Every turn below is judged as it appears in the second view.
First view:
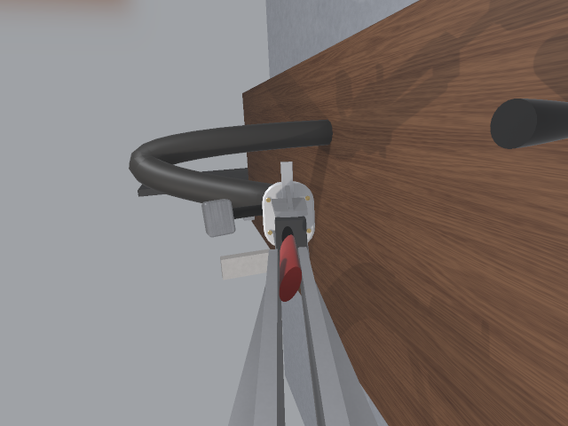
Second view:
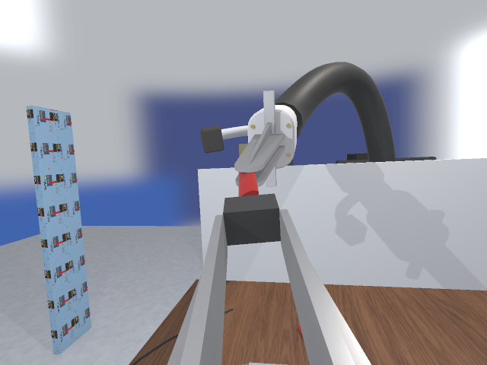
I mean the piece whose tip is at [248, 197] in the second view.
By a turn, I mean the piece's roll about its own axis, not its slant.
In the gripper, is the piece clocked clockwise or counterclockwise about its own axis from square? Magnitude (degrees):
counterclockwise, 28 deg
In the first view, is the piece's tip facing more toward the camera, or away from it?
away
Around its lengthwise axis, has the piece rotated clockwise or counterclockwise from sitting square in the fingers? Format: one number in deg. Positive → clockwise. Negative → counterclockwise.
-28
